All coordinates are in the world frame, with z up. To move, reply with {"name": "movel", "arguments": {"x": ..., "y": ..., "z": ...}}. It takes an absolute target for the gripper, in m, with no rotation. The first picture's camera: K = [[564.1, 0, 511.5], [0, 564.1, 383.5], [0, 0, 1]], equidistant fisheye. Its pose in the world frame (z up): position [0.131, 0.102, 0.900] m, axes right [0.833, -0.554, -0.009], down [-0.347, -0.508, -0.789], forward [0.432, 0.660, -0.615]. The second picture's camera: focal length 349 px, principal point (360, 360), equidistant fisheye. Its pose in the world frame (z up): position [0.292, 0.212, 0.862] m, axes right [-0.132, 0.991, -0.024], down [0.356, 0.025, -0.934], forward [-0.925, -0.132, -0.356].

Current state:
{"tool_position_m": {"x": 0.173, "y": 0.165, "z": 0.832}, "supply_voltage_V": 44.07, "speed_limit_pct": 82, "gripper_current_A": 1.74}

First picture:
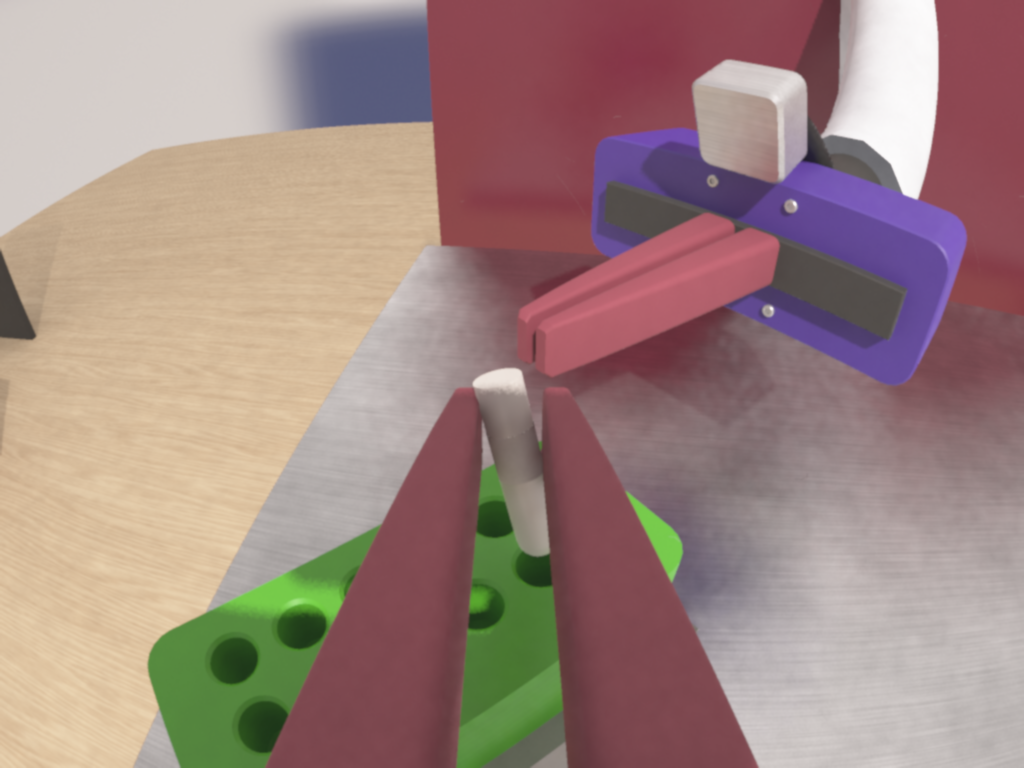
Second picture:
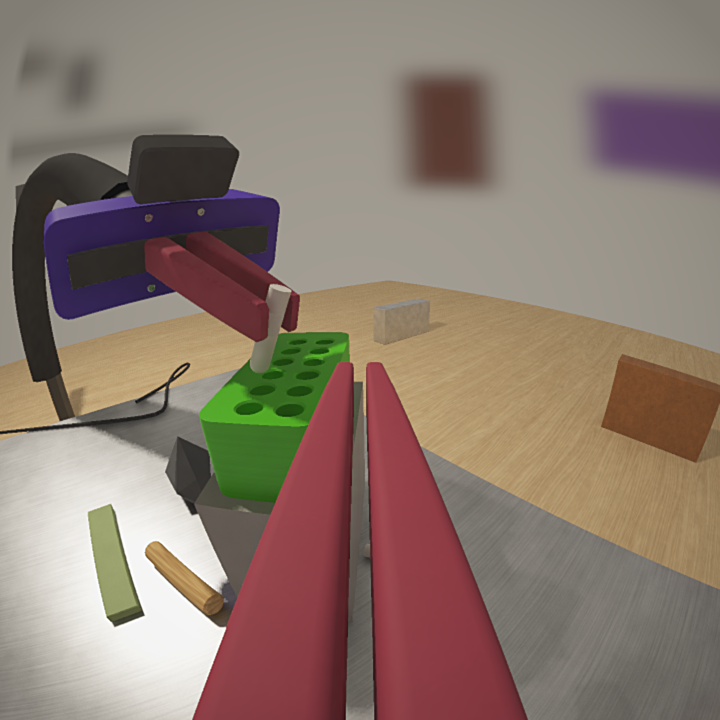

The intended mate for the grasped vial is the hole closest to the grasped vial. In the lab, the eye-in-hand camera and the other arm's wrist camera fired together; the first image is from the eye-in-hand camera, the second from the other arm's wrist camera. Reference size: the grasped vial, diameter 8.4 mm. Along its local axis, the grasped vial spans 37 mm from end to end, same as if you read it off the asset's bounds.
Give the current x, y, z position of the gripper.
{"x": 0.173, "y": 0.165, "z": 0.832}
